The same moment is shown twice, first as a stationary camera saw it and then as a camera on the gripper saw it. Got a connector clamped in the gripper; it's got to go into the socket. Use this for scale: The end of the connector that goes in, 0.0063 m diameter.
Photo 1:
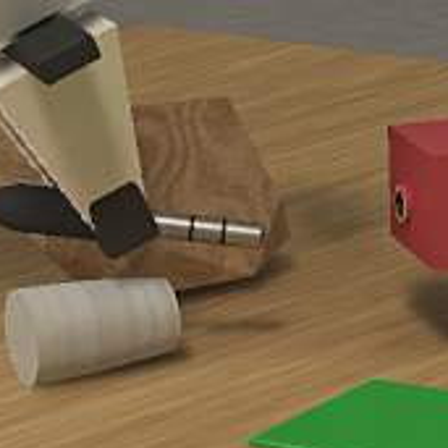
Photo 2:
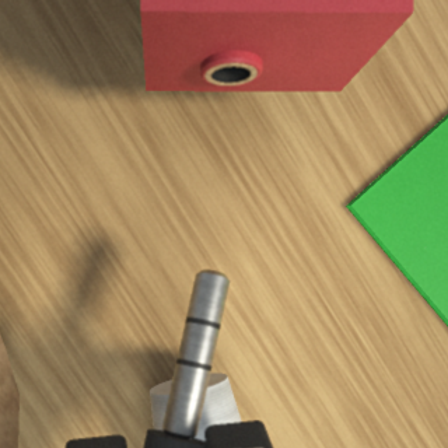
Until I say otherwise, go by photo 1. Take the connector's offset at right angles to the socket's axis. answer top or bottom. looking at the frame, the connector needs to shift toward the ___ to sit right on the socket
top
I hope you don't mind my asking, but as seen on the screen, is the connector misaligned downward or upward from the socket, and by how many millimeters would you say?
Downward, 4.1 mm
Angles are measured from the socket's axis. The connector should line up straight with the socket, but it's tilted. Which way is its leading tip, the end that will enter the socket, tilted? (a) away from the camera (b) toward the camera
b
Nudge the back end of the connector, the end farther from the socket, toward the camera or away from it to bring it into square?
Toward the camera
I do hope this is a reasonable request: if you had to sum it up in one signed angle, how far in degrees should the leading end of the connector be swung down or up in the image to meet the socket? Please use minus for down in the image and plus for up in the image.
+13°
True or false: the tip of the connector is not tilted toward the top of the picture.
True
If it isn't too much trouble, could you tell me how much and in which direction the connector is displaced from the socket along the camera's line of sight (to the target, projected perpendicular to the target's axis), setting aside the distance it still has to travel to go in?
3.2 mm away from the camera
